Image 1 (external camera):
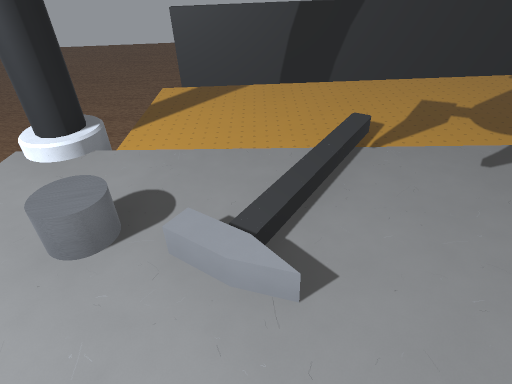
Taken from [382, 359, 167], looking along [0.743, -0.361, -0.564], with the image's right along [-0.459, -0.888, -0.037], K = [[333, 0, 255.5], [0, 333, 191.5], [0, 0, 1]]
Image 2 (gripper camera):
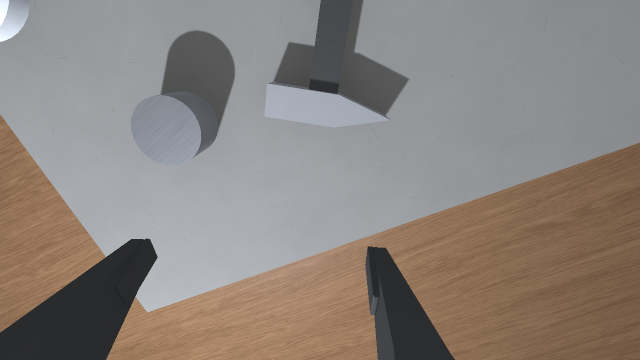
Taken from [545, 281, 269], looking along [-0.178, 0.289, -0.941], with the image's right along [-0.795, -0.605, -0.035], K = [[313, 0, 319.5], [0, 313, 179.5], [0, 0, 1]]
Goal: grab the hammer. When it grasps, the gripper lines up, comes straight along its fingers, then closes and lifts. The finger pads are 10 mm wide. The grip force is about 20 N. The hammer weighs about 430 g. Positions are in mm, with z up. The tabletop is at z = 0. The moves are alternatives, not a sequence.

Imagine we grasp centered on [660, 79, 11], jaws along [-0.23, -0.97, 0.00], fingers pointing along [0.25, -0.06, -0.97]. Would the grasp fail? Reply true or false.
true

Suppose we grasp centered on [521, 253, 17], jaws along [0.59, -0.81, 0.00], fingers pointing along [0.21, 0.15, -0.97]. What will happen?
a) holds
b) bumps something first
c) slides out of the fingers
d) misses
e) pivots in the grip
b
